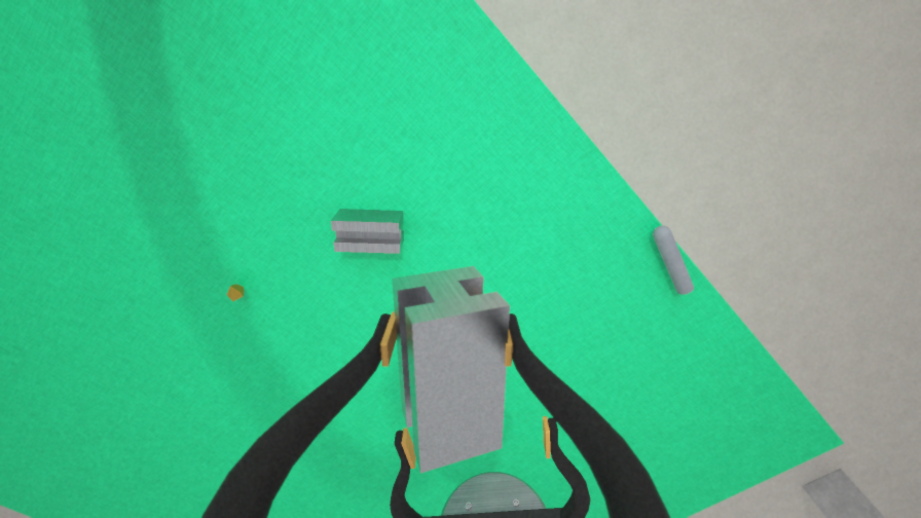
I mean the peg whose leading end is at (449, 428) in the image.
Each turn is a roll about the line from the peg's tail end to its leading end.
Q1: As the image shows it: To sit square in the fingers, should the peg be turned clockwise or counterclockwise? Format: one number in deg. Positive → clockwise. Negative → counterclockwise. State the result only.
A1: 20
